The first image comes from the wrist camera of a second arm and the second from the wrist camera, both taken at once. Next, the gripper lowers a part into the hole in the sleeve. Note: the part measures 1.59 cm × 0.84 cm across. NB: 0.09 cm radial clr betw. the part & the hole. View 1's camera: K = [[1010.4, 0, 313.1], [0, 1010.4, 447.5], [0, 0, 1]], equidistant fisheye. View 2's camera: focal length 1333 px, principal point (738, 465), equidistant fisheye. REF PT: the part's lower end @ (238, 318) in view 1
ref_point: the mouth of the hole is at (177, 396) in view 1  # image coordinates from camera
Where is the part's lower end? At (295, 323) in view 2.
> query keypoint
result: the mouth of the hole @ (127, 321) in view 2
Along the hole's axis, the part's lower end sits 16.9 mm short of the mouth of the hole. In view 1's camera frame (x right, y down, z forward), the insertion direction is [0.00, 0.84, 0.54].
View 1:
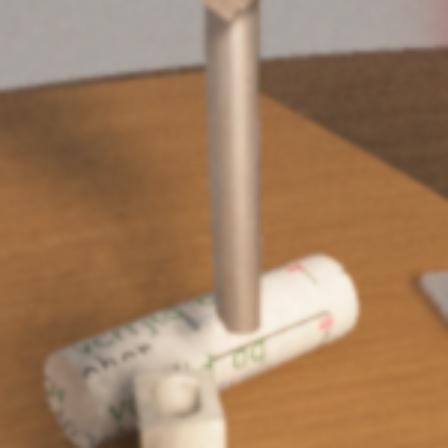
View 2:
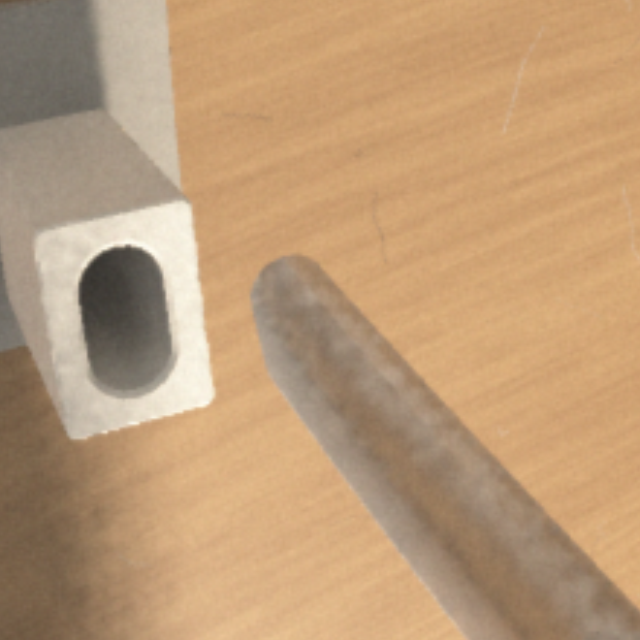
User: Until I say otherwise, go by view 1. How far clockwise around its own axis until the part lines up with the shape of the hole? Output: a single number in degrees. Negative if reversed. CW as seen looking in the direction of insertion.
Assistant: 8
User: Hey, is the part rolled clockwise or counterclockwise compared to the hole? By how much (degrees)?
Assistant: 8° counterclockwise
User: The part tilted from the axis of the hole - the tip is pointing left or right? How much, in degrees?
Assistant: 0°
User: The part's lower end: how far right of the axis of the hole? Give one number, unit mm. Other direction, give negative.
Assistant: 14.5
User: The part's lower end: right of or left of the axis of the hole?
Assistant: right
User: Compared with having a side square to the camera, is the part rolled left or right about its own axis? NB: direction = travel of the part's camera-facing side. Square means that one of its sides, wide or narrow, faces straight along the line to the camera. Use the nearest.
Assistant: right
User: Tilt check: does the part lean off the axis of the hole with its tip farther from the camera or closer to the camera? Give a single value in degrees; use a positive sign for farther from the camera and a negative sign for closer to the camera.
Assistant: 4
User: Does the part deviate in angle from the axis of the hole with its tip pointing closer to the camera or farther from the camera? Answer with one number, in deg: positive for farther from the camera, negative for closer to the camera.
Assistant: 4
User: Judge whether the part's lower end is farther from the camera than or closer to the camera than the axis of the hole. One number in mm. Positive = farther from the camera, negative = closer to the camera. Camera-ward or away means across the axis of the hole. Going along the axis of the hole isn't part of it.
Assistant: 4.0
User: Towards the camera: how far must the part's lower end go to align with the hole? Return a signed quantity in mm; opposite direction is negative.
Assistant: 4.0
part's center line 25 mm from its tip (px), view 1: (234, 214)
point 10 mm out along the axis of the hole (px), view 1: (174, 357)
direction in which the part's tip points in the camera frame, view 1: [-0.01, 0.80, 0.60]
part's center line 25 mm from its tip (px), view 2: (390, 440)
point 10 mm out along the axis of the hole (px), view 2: (148, 354)
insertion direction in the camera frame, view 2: [-0.60, -0.44, 0.67]
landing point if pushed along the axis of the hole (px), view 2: (246, 271)
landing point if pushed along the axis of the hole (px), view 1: (240, 384)
